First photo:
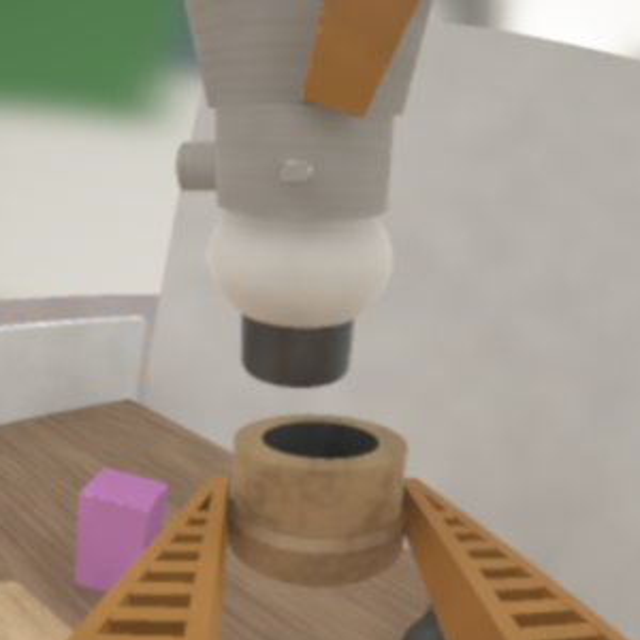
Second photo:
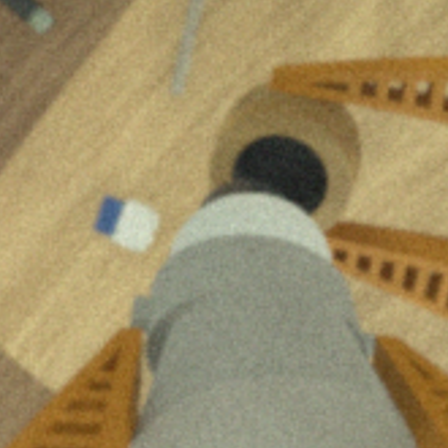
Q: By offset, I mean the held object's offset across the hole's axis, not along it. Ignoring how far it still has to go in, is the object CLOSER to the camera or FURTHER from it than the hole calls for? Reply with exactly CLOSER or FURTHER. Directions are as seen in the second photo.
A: FURTHER

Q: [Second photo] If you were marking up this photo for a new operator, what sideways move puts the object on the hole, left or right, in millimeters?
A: Right, 4.6 mm

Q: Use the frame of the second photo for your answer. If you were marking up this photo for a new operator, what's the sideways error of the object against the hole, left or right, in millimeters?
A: Left, 4.6 mm

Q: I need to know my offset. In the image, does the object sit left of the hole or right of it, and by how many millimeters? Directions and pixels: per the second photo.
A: Left of it, 4.6 mm

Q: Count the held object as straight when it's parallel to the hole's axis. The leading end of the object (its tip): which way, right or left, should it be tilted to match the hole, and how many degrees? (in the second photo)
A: Right, 13°
